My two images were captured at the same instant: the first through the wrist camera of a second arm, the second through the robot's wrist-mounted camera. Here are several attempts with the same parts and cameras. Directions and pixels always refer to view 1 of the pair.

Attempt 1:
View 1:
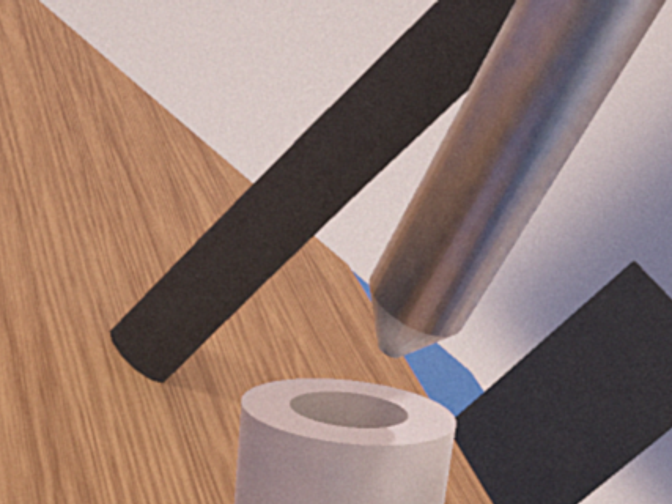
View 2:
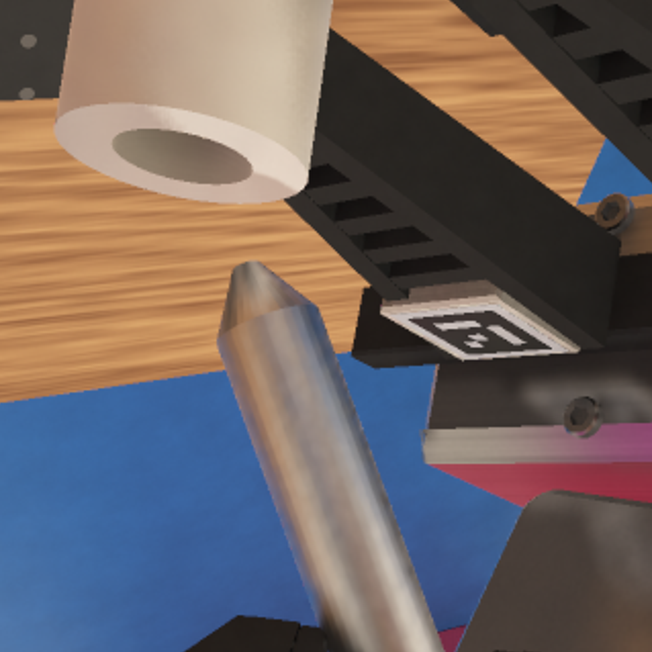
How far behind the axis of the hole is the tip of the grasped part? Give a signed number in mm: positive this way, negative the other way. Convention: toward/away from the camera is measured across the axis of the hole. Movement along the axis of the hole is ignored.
-4.6
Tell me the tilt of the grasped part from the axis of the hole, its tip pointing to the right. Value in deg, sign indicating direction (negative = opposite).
-19
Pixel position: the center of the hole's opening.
(349,408)
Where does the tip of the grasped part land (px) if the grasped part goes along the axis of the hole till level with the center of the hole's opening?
(379,430)
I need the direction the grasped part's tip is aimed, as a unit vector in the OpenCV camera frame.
[-0.41, 0.68, 0.61]

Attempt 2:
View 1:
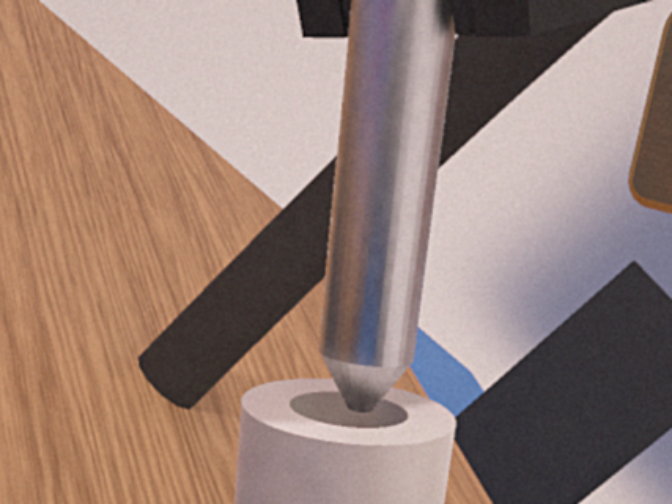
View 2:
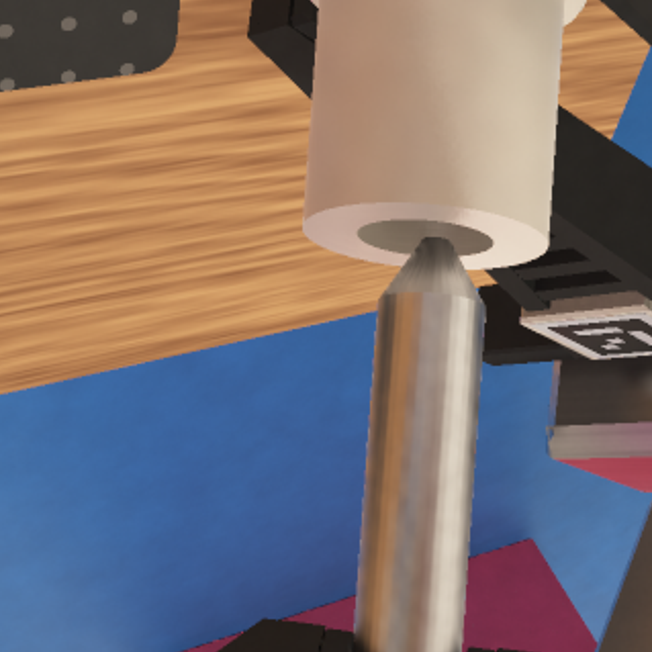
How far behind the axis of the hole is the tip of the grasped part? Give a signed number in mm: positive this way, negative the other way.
-0.2
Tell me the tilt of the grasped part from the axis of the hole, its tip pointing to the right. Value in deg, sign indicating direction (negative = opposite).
0
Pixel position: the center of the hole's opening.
(349,408)
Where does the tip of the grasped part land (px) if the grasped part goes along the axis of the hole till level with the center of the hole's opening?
(359,410)
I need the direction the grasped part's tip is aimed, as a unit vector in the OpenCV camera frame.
[-0.11, 0.93, 0.35]

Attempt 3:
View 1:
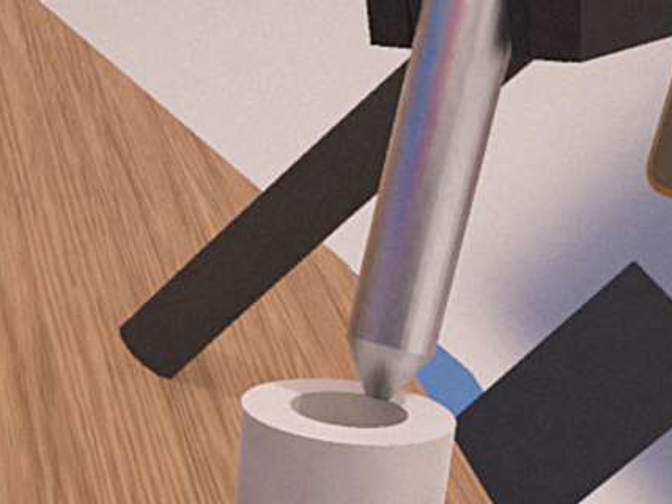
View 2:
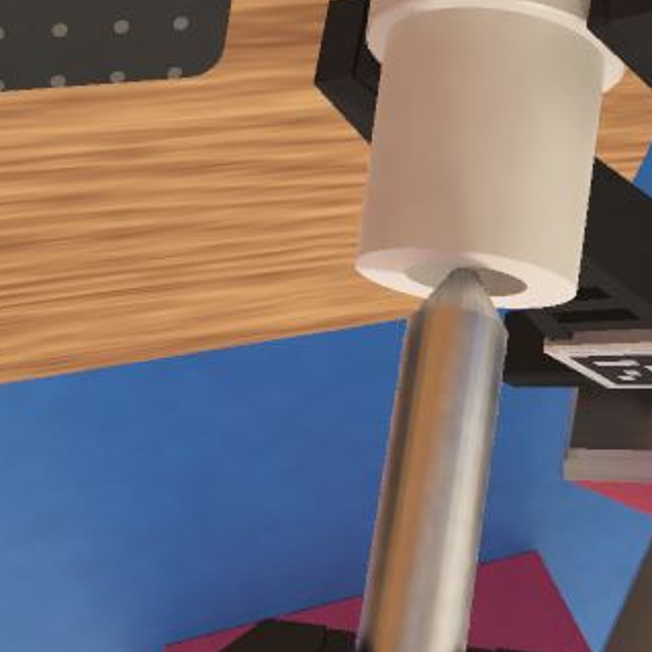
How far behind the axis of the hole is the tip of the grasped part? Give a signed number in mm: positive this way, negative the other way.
2.7
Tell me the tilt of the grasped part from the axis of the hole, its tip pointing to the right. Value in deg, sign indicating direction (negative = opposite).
-7
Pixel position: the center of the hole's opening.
(349,408)
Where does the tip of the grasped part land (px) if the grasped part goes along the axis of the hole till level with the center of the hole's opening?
(376,402)
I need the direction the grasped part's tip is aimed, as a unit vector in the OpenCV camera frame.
[-0.23, 0.96, 0.18]

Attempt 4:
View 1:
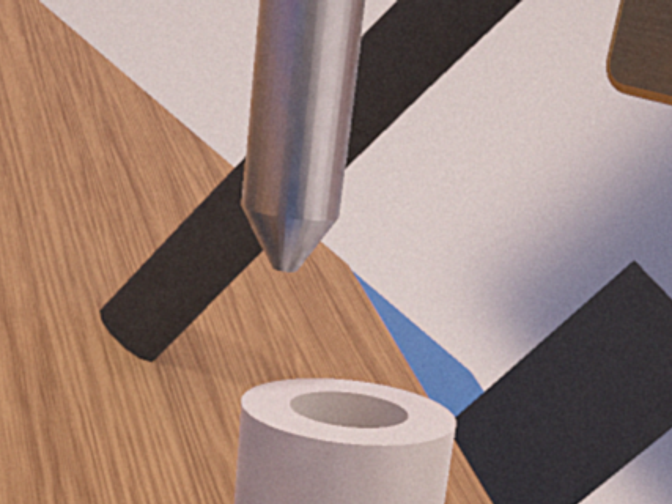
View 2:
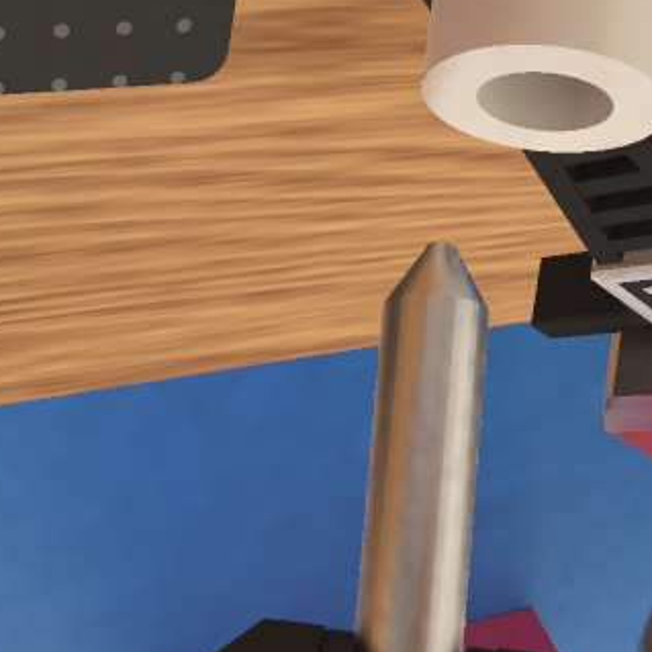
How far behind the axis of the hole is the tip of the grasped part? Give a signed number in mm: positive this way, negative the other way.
2.0
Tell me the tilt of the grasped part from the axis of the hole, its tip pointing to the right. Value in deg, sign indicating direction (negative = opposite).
-1
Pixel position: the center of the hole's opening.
(349,408)
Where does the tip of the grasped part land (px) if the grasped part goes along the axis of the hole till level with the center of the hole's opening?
(274,394)
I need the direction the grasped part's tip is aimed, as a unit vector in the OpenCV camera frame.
[-0.13, 0.92, 0.37]

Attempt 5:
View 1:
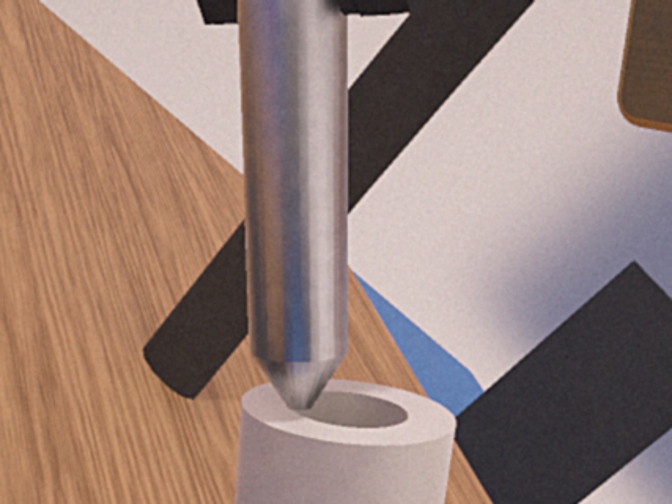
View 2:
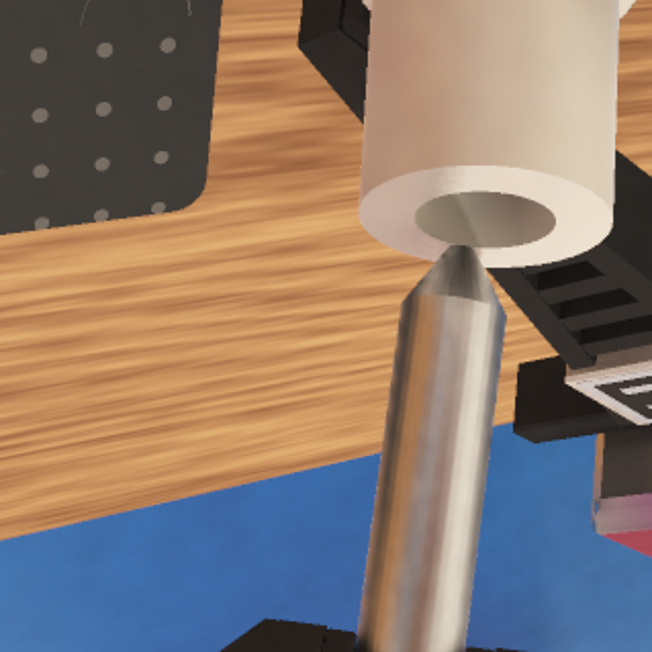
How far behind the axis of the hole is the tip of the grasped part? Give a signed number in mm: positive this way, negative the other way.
-2.1
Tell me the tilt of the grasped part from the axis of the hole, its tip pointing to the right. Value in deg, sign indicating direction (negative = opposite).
6
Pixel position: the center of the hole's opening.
(349,408)
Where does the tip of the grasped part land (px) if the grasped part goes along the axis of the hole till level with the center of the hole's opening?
(299,411)
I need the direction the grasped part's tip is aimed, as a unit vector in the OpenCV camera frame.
[0.00, 0.94, 0.35]
